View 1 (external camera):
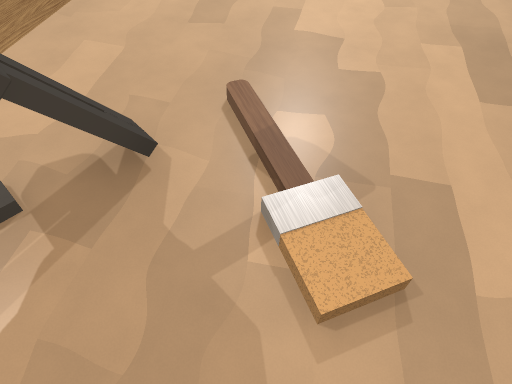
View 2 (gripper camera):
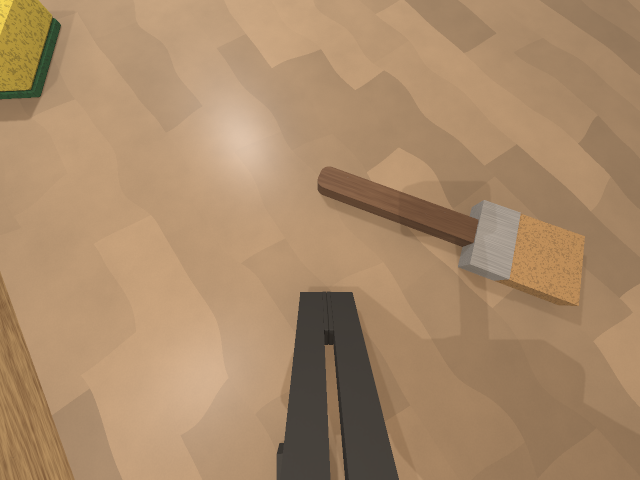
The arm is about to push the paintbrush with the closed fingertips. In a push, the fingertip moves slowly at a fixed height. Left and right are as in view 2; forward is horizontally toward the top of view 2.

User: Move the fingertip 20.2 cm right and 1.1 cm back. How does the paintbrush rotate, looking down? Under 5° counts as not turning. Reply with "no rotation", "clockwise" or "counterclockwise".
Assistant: no rotation
